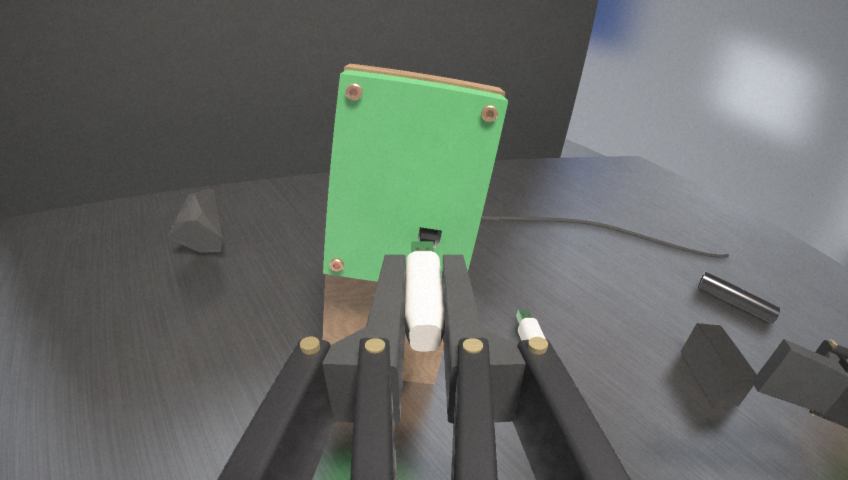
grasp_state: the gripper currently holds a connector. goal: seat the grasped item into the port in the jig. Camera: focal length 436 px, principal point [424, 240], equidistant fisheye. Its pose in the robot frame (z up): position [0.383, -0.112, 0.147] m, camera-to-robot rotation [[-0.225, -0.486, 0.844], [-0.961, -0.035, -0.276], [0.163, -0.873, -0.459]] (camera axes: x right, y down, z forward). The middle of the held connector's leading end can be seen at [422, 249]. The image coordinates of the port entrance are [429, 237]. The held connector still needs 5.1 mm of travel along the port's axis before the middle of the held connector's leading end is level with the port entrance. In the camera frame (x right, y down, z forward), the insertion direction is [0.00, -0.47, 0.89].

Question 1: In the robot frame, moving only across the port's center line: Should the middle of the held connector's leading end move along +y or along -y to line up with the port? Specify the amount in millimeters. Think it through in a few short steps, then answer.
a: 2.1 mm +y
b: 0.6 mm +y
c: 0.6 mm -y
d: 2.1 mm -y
Move right ≈ 2.6 mm, along [-0.22, -0.96, 0.17]
Move to the far side ≈ -2.3 mm, along [-0.04, -0.17, -0.99]
y: 2.6 × -0.96 + -2.3 × -0.17 = -2.1 mm
So: d

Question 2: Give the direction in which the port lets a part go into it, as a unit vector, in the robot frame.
[0.97, -0.23, 0.00]

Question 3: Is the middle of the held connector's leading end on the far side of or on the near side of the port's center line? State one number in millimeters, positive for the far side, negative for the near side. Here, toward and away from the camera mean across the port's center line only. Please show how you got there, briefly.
Tip at [422, 249], port at [429, 237]
Gap along the axis ≈ 5.1 mm
Pushed straight in, it lands at [422, 243]
Its miss has a component of 5.4 px to the far side
Scale that way ≈ 2.34 px/mm
Offset = 5.4 / 2.34 = 2.3 mm
So: +2.3

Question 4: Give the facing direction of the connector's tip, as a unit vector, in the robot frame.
[0.98, -0.21, 0.00]

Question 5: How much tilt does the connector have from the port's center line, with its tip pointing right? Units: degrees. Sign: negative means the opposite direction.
-1

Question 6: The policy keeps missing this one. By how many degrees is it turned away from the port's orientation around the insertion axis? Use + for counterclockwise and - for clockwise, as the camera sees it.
9°

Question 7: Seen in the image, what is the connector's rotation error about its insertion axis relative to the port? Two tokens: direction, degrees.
anticlockwise 9

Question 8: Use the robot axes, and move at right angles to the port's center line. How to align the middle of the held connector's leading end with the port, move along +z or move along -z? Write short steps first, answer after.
Move right ≈ 2.6 mm, along [-0.22, -0.96, 0.17]
Move to the far side ≈ -2.3 mm, along [-0.04, -0.17, -0.99]
z: 2.6 × 0.17 + -2.3 × -0.99 = 2.7 mm
So: +z

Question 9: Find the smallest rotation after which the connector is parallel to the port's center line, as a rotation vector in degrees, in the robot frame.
[0, 0, -1]

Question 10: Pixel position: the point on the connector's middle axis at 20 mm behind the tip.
[423, 279]

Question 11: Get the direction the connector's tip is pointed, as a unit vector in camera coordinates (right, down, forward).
[-0.02, -0.47, 0.88]

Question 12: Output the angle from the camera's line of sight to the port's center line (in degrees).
27

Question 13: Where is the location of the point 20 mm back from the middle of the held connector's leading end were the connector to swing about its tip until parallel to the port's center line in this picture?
[422, 279]
